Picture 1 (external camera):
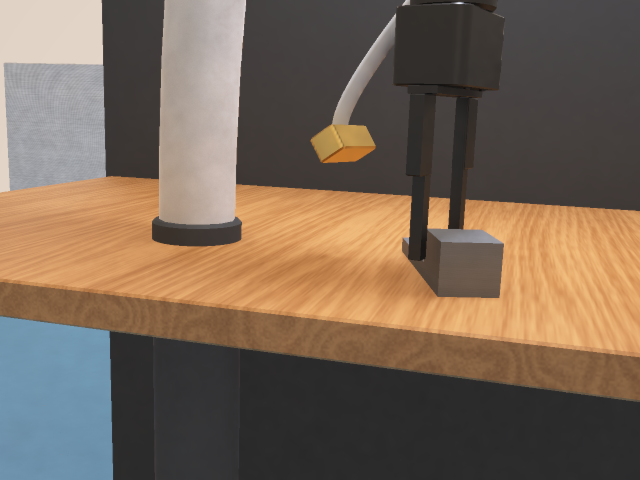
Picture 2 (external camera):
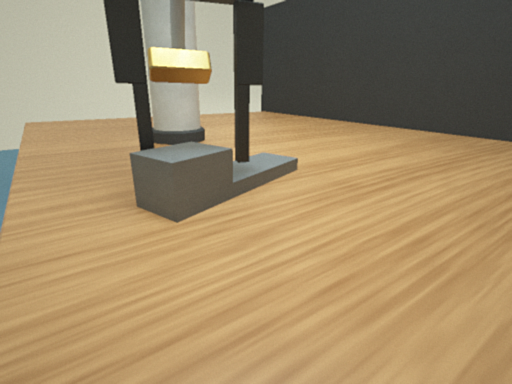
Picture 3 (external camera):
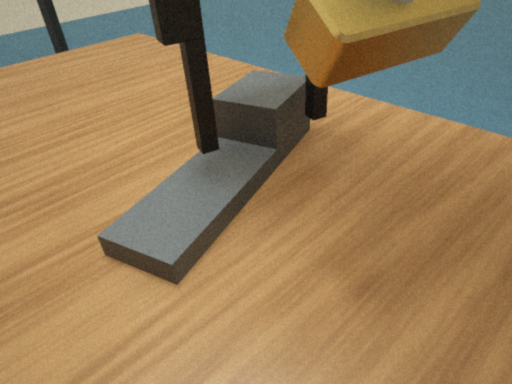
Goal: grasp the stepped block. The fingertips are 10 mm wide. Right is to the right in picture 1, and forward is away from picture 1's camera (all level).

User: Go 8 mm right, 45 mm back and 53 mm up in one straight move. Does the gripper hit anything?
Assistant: No
